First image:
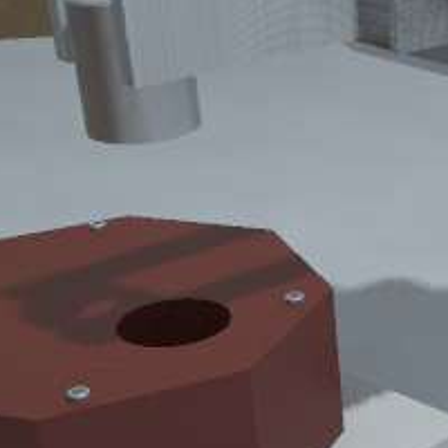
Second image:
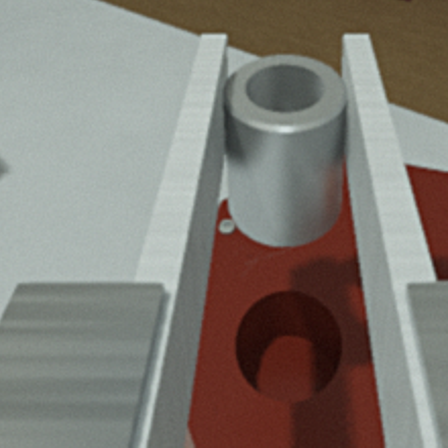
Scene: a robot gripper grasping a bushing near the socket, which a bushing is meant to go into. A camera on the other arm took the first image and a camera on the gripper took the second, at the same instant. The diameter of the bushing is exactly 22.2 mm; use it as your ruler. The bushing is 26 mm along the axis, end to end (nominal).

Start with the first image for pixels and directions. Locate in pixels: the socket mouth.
[173, 322]
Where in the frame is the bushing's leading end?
[144, 127]
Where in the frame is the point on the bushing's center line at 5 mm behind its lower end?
[140, 101]
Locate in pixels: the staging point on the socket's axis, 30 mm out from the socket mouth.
[153, 186]
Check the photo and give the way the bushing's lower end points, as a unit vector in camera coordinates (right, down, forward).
[0.03, 0.88, 0.47]
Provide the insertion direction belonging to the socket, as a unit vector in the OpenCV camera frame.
[0.03, 0.88, 0.47]
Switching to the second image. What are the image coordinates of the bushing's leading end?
[285, 197]
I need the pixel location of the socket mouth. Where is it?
[288, 341]
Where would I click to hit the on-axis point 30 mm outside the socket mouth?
[288, 245]
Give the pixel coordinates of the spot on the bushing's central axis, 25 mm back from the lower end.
[285, 92]
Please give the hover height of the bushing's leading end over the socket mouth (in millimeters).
42.6 mm
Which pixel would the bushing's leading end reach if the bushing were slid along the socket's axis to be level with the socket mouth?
[285, 338]
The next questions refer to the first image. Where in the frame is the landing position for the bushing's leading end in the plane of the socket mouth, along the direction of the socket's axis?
[173, 323]
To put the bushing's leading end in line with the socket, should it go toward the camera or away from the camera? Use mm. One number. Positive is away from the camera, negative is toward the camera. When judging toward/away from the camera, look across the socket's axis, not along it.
0.9
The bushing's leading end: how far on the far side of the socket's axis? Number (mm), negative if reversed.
-0.9
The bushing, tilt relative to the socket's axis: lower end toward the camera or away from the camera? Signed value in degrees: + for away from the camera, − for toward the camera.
0
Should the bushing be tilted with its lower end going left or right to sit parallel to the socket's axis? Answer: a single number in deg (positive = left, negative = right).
0
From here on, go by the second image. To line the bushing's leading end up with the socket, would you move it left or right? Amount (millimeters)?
right, 0.8 mm
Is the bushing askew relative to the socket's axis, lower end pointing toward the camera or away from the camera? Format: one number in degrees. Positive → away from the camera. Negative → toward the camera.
0
